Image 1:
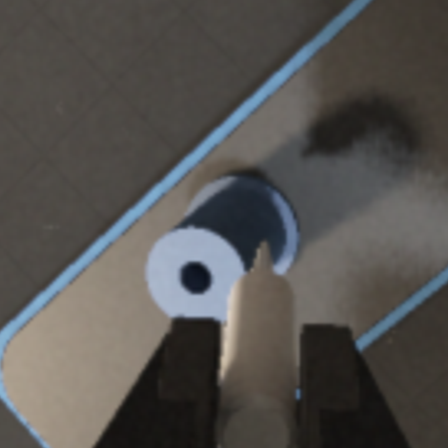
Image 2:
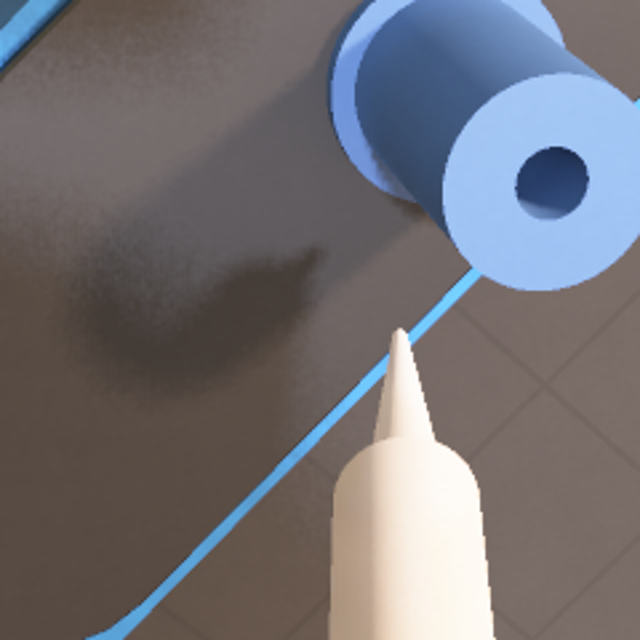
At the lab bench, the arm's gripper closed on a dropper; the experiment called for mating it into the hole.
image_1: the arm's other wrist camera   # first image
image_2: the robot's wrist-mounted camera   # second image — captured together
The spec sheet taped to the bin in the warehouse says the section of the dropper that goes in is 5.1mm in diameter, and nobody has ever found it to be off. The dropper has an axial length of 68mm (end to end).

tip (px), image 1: [264, 244]
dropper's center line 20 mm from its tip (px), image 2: [404, 461]
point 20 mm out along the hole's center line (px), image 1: [153, 319]
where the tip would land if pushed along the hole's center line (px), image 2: [379, 307]
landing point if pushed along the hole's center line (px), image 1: [273, 233]
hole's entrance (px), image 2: [552, 183]
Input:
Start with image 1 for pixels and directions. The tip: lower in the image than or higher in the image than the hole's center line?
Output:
higher
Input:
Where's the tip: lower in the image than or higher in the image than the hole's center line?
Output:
higher
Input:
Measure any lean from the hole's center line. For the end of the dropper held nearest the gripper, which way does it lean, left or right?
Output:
right
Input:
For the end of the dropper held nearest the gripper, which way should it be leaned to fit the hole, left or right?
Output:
left
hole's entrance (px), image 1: [195, 277]
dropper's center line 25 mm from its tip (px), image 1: [262, 298]
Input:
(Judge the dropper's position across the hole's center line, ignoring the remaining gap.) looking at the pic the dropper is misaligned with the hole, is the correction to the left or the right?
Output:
to the left
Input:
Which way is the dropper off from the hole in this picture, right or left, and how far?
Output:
Right, 13.0 mm
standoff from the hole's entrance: 5.5 mm
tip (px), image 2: [399, 336]
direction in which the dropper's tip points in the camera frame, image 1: [0.09, -0.21, 0.97]
